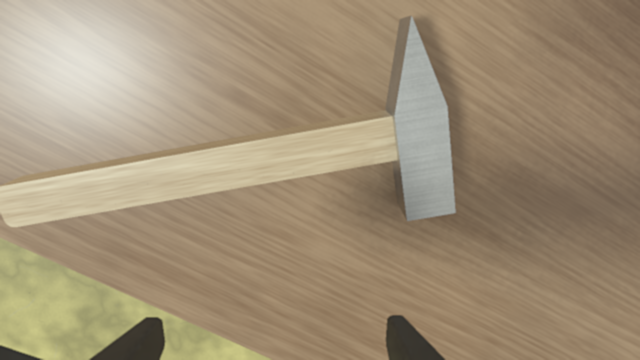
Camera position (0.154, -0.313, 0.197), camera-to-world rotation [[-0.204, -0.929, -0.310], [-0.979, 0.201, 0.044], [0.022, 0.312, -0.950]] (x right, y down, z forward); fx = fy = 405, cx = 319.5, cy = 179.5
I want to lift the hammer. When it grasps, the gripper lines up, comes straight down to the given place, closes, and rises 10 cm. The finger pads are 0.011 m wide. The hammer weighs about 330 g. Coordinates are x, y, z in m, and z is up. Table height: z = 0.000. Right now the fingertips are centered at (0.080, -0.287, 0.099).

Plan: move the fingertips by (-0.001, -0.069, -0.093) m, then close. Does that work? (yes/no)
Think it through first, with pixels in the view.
Open fingertips: (362, 182) and (490, 182)
Their height above the table: 0.006 m
Way in: clear.
The fingers overlap it by 0.016 m from their tips.
Width at the pads: 0.026 m
Once gripped, the pads press on it about 5° from head-on.
Weight: about 330 g
Center of mass: (390, 141), 0.027 m horizontally from the middle of where it's gripped
The pads can hold that.
Answer: yes
